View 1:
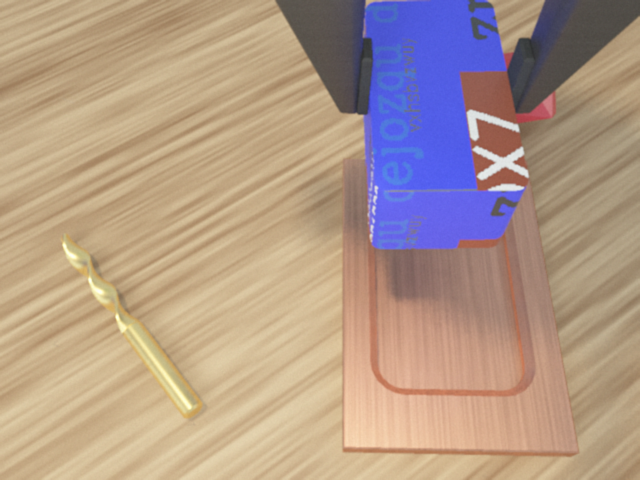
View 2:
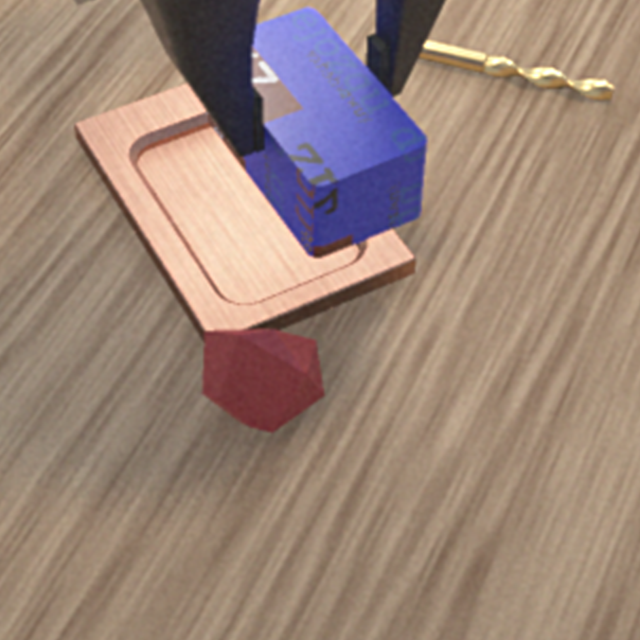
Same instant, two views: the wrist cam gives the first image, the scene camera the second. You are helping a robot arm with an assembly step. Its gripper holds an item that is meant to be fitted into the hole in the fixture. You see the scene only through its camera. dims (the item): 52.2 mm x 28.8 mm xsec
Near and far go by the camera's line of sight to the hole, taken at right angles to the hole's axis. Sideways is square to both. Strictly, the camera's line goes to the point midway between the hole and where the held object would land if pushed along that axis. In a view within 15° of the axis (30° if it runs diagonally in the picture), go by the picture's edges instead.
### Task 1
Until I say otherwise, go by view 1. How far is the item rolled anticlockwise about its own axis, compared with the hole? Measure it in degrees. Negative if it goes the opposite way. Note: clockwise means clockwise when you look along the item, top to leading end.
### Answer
1
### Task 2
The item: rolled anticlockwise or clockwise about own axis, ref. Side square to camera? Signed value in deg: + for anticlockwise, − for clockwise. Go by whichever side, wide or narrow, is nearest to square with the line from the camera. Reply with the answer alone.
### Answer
14
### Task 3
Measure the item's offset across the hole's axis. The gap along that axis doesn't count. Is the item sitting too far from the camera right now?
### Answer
Yes
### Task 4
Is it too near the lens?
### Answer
No
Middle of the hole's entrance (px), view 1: [444, 274]
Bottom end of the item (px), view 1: [425, 152]
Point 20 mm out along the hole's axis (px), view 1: [460, 236]
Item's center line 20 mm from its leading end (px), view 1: [437, 94]
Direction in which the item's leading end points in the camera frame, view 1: [0.02, 0.49, 0.87]
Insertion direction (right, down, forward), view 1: [0.00, 0.48, 0.88]
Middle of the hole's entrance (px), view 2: [244, 196]
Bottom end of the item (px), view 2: [311, 163]
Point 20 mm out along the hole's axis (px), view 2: [242, 137]
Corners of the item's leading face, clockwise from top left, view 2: [202, 115], [309, 76], [426, 215], [312, 262]
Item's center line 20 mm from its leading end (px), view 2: [313, 99]
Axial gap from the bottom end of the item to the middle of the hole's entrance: 25.3 mm
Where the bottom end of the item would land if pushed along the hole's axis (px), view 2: [311, 239]
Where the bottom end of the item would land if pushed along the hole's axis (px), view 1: [411, 208]
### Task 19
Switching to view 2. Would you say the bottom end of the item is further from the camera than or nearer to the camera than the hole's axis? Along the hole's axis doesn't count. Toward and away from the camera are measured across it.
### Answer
Nearer
